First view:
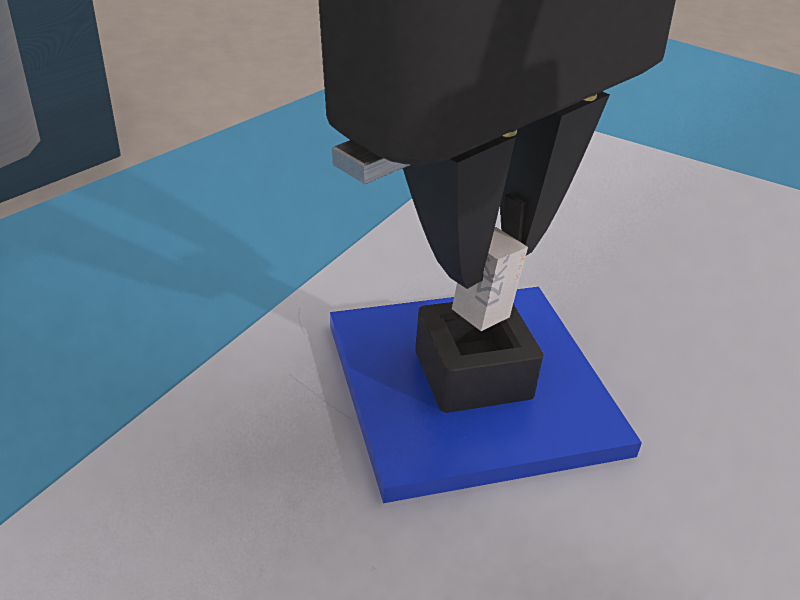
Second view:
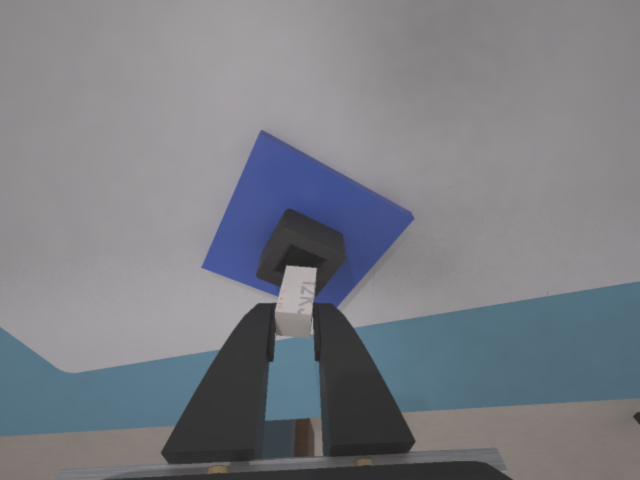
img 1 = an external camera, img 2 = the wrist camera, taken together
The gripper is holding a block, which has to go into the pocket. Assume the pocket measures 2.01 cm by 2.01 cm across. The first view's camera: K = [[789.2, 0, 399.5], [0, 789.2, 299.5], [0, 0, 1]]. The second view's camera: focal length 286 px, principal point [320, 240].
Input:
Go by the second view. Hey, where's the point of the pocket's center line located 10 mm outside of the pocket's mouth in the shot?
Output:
[299, 280]
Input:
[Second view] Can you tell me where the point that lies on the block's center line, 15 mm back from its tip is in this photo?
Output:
[297, 299]
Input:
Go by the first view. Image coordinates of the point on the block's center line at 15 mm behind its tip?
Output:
[488, 278]
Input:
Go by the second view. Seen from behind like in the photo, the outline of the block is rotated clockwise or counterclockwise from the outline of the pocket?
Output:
counterclockwise
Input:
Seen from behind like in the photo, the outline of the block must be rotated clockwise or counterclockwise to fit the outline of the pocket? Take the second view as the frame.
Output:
clockwise
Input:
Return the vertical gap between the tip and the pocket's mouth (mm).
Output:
9
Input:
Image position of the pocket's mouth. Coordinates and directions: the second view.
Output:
[300, 267]
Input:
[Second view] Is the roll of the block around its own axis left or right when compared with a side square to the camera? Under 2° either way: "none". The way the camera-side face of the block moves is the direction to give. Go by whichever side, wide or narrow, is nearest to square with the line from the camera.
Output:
left
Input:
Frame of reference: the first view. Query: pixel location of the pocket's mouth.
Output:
[479, 330]
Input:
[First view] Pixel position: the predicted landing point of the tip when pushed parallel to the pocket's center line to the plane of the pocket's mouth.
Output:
[477, 331]
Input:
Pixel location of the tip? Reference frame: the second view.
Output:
[301, 278]
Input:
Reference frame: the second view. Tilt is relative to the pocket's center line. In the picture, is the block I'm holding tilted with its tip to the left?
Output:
No
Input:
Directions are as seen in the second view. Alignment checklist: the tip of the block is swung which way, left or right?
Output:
right
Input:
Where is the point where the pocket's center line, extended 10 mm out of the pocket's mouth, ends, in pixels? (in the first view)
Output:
[482, 308]
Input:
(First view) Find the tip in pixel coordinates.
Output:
[480, 313]
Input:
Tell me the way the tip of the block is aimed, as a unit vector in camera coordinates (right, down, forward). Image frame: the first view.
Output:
[-0.12, 0.80, 0.59]
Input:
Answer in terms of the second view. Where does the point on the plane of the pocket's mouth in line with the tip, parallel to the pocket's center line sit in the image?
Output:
[301, 267]
